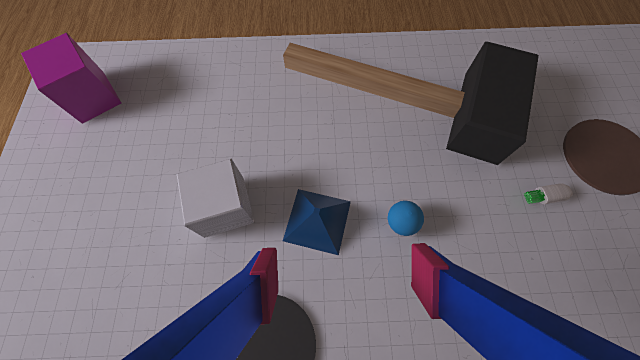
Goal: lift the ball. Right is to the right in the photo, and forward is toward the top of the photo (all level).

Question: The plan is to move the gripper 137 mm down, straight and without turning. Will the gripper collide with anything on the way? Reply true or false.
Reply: false

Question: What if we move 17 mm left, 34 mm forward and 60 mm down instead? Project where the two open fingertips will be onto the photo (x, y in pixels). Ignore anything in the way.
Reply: (267, 227) and (356, 224)

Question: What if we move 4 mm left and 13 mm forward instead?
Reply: (269, 239) and (398, 236)
